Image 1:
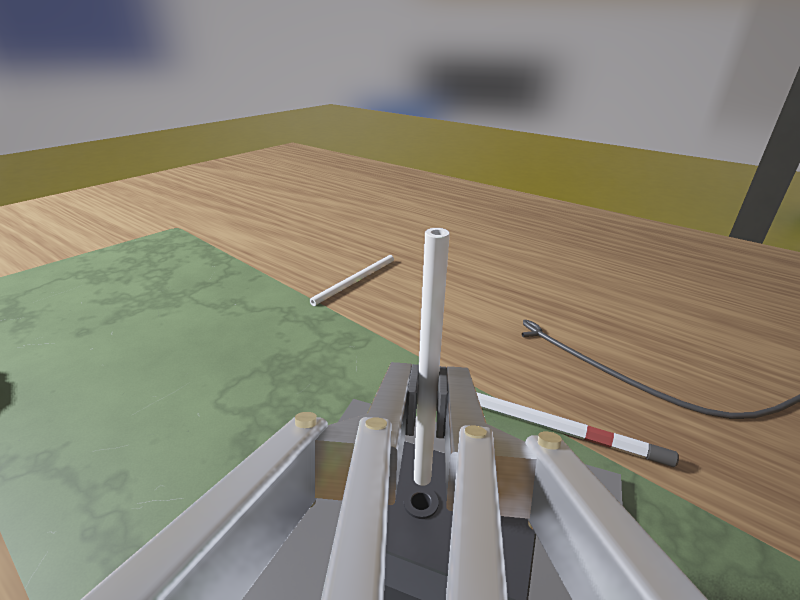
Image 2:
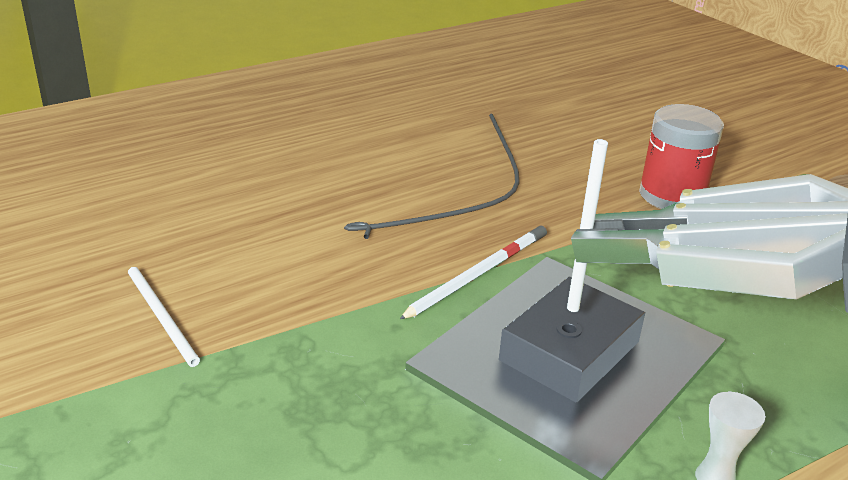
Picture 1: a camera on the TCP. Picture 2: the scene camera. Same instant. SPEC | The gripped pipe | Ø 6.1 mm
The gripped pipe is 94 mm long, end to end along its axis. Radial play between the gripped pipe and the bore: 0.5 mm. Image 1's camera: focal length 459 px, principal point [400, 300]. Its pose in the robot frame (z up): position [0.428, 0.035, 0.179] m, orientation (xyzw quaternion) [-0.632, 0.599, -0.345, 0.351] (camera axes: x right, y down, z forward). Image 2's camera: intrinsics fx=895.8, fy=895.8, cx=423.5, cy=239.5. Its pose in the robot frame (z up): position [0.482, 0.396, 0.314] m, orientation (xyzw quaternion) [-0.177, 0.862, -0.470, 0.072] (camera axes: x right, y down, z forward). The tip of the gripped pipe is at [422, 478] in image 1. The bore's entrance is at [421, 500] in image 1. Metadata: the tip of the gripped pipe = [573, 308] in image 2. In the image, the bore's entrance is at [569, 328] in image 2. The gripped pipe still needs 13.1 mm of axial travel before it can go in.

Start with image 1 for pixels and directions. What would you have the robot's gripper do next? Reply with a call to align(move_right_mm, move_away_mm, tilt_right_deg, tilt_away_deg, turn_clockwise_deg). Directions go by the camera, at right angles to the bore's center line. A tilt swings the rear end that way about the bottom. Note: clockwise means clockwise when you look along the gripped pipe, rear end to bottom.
align(0.0, 0.2, 0, 0, 0)
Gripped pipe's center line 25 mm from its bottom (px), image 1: [425, 428]
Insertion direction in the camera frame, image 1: [-0.02, 0.86, 0.52]
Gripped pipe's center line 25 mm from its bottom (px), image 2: [579, 267]
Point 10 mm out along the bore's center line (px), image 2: [571, 312]
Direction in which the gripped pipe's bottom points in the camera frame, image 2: [-0.04, 0.83, 0.55]
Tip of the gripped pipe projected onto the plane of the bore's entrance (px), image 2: [569, 328]
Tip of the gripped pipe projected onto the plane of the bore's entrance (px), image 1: [421, 501]
